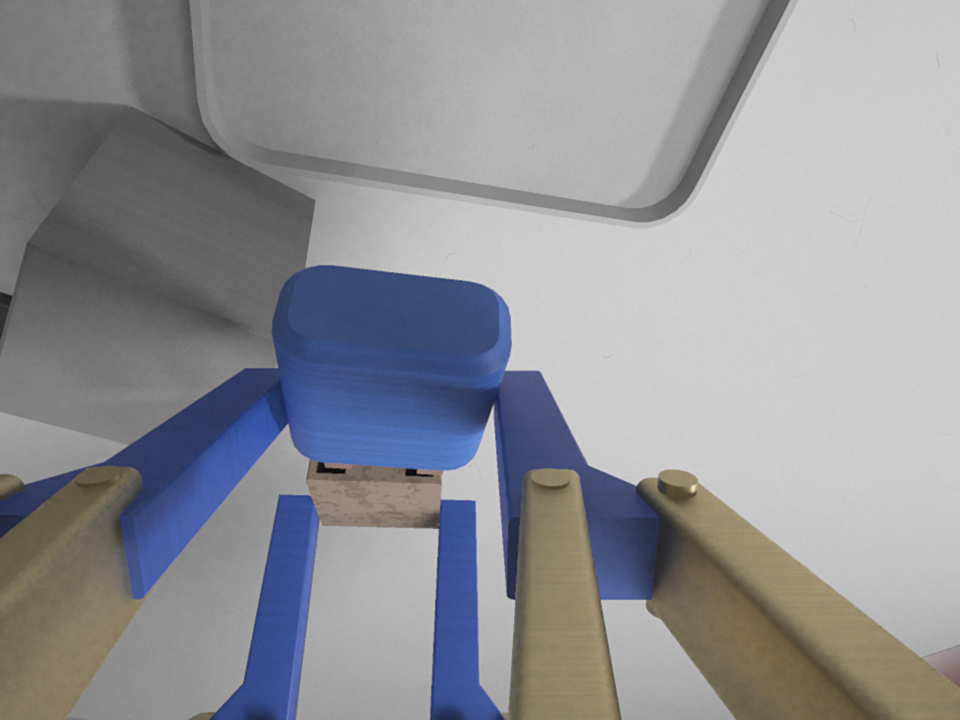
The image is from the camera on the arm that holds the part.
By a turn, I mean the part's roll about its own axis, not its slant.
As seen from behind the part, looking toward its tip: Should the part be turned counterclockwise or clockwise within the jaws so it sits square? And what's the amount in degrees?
clockwise, 0.2 degrees
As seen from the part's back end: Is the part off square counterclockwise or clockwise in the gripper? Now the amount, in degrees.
counterclockwise, 0.2 degrees
